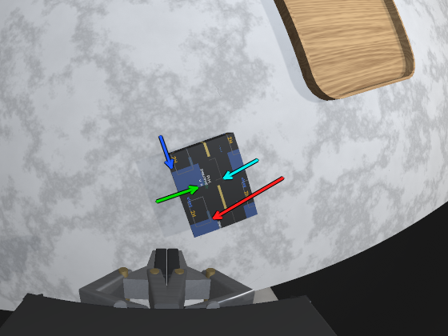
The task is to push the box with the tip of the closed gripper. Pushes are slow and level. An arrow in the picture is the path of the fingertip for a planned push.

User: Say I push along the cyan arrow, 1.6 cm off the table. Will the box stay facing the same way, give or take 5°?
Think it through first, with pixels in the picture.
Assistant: The push goes from (257, 160) to (224, 178).
In the picture, it goes mostly left.
The center of mass is at (211, 184).
The push's line passes through the center of mass.
Pushing left, through the center of mass, slides it with almost no turn.
Answer: Yes
